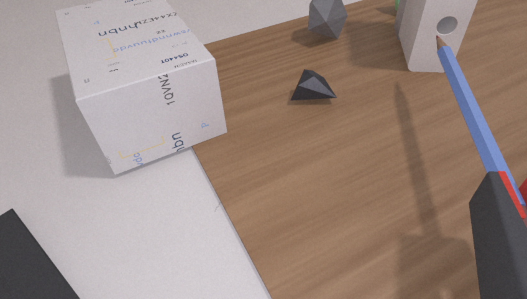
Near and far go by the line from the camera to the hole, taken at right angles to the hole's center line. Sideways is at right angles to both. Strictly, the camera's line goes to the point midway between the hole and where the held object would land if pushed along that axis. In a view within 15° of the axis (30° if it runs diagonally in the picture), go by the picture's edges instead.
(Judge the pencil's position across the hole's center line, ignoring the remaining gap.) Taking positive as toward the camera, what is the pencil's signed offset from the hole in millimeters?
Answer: +5.4 mm
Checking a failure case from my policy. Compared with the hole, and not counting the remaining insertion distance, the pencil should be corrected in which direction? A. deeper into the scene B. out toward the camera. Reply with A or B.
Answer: A
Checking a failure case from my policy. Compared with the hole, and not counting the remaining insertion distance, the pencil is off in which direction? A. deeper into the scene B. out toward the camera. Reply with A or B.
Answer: B
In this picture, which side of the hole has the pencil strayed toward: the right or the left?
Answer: It has strayed toward the left.
